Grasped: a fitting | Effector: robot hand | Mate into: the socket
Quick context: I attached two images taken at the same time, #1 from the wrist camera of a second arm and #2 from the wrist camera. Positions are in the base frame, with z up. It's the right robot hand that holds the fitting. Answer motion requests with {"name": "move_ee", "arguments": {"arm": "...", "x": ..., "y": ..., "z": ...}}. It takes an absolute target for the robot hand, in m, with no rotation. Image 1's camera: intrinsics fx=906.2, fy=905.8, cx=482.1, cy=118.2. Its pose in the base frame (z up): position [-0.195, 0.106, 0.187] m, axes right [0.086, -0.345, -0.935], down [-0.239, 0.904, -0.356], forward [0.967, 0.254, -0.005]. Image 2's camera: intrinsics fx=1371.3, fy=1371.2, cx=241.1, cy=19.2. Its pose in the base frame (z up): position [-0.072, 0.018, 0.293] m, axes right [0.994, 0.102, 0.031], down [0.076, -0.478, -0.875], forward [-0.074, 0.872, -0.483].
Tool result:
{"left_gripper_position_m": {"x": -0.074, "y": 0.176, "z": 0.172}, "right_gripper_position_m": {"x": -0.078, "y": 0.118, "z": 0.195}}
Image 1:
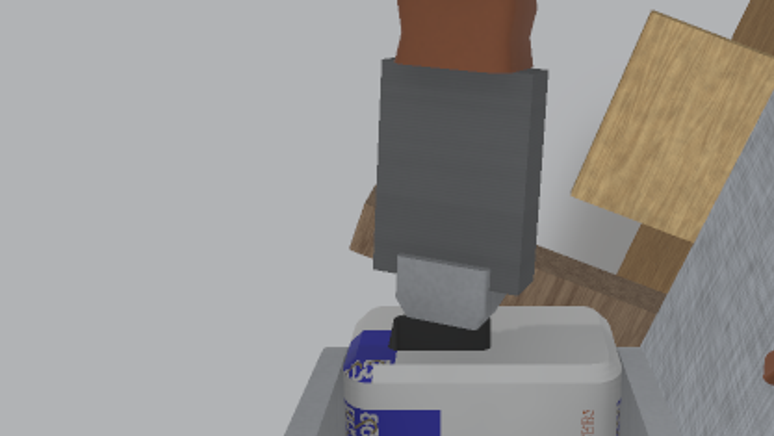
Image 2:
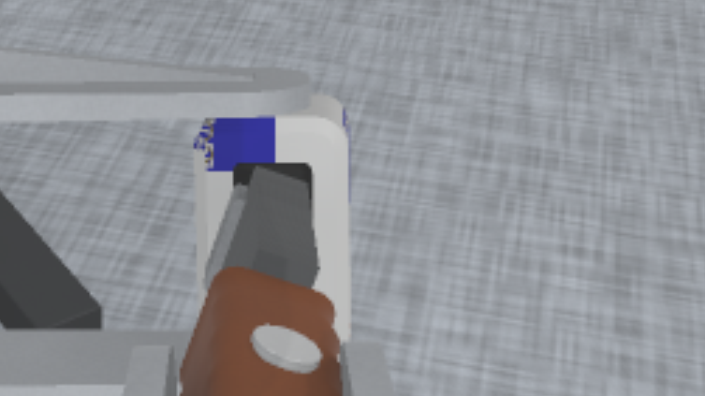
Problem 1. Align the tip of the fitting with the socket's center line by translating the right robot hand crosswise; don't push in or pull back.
{"name": "move_ee", "arguments": {"arm": "right", "x": -0.076, "y": 0.119, "z": 0.197}}
